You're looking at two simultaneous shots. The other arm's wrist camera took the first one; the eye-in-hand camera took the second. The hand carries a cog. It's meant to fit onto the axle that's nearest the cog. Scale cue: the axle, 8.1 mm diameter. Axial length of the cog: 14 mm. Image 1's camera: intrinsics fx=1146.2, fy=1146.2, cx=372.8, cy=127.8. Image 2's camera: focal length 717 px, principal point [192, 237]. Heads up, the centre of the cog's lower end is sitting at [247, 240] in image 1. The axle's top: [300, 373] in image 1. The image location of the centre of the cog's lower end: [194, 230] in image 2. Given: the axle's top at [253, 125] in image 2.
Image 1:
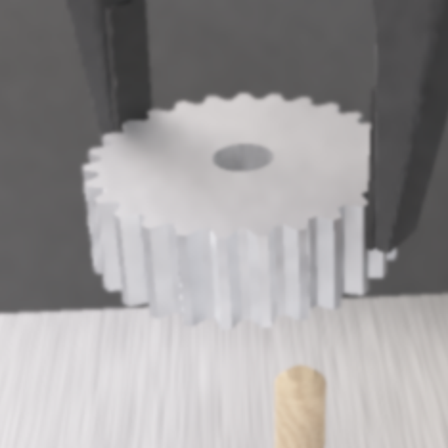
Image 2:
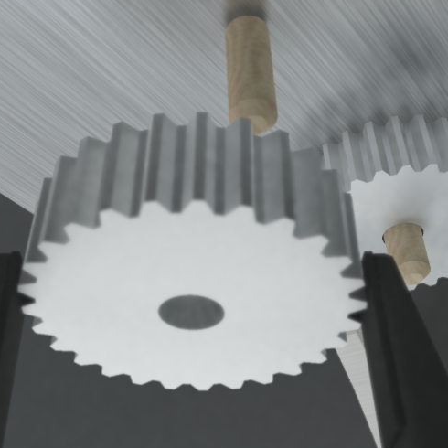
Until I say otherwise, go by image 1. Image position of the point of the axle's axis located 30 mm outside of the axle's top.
[301, 209]
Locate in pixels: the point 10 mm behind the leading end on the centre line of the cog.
[244, 182]
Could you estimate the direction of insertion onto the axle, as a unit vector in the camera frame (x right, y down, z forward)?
[-0.03, 0.89, 0.45]
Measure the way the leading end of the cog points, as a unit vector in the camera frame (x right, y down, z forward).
[-0.01, 0.90, 0.43]
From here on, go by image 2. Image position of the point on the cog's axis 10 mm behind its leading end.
[192, 287]
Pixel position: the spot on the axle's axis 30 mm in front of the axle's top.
[265, 276]
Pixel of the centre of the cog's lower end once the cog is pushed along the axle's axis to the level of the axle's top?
[194, 128]
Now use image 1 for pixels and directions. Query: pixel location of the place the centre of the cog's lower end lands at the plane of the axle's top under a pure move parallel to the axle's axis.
[249, 353]
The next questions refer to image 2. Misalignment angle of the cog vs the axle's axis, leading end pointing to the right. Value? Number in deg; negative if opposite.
2
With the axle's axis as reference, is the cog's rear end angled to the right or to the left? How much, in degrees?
2° left
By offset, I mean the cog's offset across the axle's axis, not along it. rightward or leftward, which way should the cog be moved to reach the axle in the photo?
rightward
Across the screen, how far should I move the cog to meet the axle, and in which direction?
10 mm to the right
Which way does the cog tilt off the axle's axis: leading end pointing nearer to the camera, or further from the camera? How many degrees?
0°
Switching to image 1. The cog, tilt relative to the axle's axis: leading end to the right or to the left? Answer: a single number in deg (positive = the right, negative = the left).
2
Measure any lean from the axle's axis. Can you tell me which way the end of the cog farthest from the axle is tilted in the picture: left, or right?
Left
